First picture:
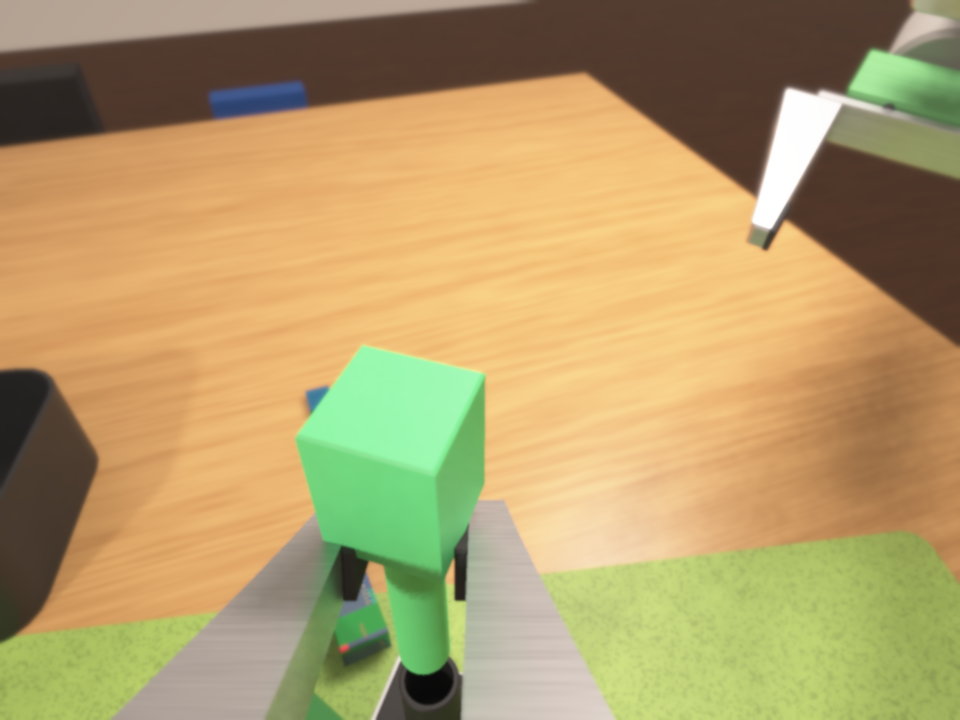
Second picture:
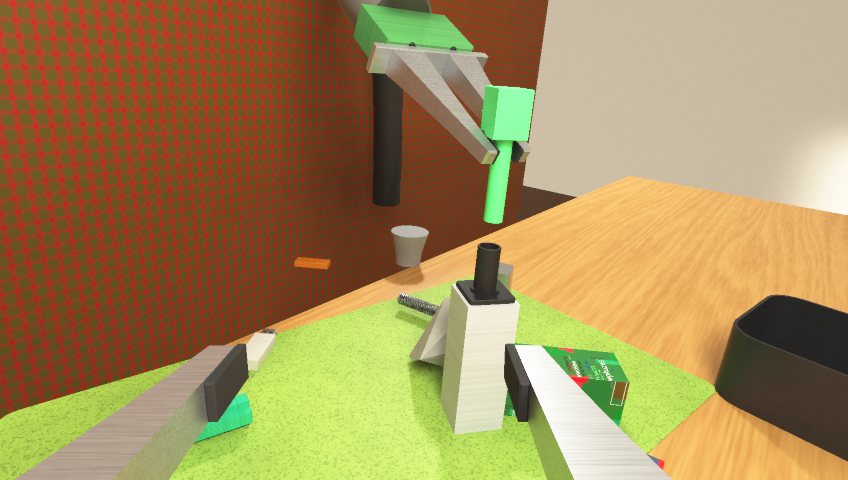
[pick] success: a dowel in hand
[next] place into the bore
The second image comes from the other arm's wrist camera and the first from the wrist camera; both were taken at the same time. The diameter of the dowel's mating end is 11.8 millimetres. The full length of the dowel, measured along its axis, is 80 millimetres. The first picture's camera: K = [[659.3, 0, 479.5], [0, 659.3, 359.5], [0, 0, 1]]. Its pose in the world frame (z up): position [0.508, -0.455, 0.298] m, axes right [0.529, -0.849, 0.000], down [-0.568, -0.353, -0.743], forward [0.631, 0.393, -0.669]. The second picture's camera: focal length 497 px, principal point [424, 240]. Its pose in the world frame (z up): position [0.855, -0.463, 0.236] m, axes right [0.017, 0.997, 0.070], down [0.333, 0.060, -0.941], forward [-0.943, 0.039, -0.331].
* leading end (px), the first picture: [424, 647]
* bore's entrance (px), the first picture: [429, 679]
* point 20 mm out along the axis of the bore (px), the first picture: [424, 641]
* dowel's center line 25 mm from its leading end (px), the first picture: [417, 591]
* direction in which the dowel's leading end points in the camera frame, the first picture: [0.00, 0.75, 0.66]
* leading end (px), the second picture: [492, 220]
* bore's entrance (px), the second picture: [489, 246]
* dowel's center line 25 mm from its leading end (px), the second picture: [497, 181]
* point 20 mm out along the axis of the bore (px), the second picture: [493, 215]
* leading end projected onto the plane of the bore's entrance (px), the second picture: [489, 246]
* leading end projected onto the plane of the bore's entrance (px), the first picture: [428, 679]

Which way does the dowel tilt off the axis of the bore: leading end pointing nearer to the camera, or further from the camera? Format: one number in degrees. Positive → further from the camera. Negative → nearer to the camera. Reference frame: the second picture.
0
